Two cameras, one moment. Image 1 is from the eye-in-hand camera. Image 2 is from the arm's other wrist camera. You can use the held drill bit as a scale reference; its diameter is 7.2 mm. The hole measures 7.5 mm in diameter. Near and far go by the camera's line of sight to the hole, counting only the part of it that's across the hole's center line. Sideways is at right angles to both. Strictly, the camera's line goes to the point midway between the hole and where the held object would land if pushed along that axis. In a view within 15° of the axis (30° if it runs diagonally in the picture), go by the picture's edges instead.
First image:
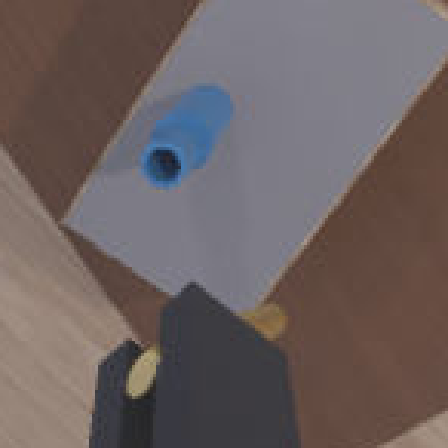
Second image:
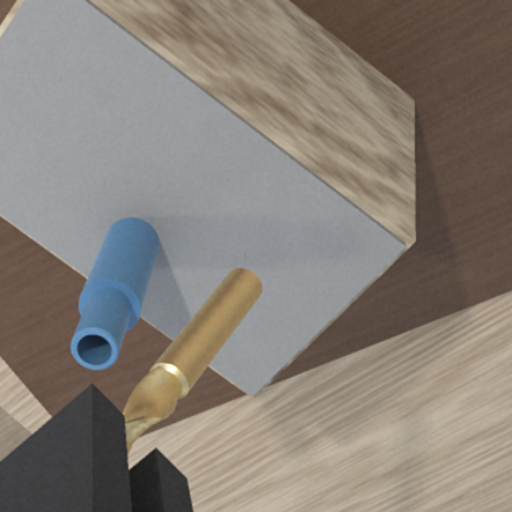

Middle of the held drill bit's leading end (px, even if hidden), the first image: (270, 319)
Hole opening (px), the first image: (163, 165)
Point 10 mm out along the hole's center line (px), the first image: (152, 179)
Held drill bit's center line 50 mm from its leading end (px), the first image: (197, 351)
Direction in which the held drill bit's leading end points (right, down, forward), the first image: [0.25, 0.01, 0.97]
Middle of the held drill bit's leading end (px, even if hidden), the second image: (245, 282)
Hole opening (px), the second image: (94, 349)
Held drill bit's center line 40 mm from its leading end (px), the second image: (146, 409)
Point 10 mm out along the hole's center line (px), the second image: (85, 374)
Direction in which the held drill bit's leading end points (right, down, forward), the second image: [0.50, -0.50, 0.71]
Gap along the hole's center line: 9.8 mm
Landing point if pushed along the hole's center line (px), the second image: (248, 260)
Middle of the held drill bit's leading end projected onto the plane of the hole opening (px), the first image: (275, 300)
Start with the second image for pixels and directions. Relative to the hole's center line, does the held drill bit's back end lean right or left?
Left
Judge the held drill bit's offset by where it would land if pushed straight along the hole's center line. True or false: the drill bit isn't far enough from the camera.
True
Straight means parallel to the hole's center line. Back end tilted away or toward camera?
away
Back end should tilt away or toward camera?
toward
